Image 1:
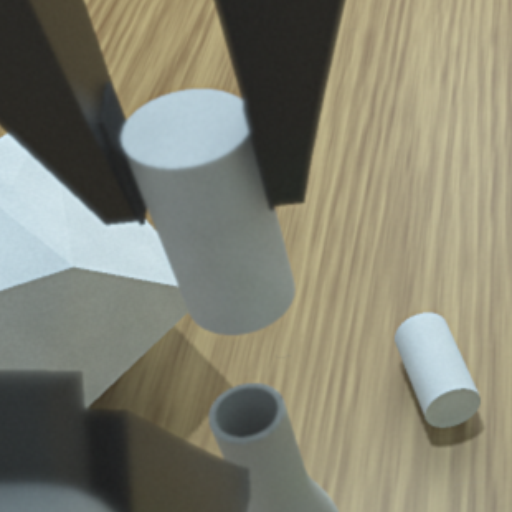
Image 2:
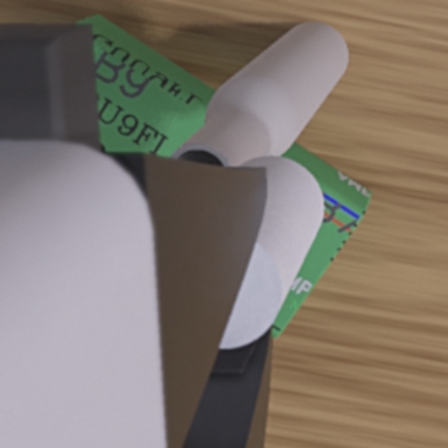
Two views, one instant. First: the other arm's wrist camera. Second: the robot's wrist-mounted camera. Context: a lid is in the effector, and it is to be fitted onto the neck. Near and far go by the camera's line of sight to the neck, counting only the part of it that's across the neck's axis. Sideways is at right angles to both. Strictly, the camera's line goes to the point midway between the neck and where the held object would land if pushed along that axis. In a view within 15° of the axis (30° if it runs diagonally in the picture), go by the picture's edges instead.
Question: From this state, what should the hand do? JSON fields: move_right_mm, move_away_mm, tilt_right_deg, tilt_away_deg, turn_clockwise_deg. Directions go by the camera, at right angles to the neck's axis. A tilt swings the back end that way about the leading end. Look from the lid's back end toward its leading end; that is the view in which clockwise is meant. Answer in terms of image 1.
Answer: {"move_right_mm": -4.9, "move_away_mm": -13.9, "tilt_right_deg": 0, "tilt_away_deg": 0, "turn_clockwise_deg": 0}
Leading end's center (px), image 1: [241, 296]
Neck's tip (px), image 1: [246, 411]
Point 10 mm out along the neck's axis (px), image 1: [231, 369]
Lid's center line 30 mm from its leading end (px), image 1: [188, 131]
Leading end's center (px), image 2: [272, 204]
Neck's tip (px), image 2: [198, 176]
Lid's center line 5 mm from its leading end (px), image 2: [265, 216]
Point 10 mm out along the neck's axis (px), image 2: [179, 196]
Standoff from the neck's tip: 9.9 mm
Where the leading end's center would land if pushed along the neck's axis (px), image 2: [286, 184]
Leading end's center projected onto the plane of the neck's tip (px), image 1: [255, 339]
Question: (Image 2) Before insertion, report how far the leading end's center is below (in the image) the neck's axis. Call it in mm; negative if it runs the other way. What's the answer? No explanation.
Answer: 1.4
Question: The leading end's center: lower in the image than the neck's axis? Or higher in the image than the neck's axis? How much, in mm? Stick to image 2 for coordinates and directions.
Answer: Lower, 1.4 mm
